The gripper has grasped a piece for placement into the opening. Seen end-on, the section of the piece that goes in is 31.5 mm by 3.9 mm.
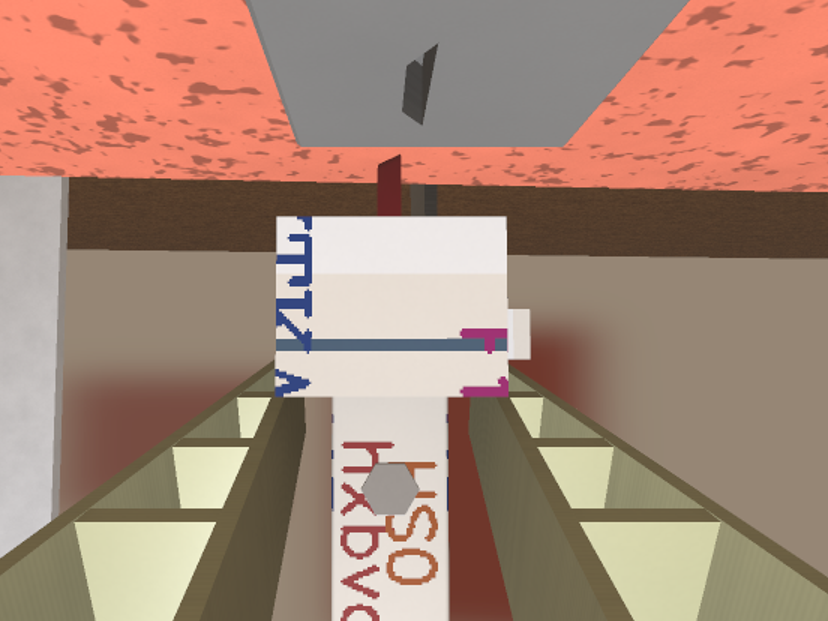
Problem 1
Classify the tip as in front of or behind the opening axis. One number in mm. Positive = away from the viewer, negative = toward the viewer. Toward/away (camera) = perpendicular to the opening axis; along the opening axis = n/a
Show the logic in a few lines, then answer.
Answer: Tip at (387, 180), opening at (416, 90)
Gap along the axis ≈ 18.5 mm
Pushed straight in, it lands at (387, 85)
Its miss has a component of 6.2 px toward the viewer
Scale that way ≈ 2.37 px/mm
Offset = 6.2 / 2.37 = 2.6 mm
=> -2.6
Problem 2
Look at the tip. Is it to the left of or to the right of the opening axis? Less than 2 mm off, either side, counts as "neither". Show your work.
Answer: Tip at (387, 180), opening at (416, 90)
Gap along the axis ≈ 18.5 mm
Pushed straight in, it lands at (387, 85)
Its miss has a component of 29.1 px to the left
Scale that way ≈ 5.18 px/mm
Offset = 29.1 / 5.18 = 5.6 mm
=> Left
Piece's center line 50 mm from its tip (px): (387, 446)
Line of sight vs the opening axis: 65°
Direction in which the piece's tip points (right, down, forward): [0.00, -1.00, 0.05]
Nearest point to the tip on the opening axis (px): (417, 184)
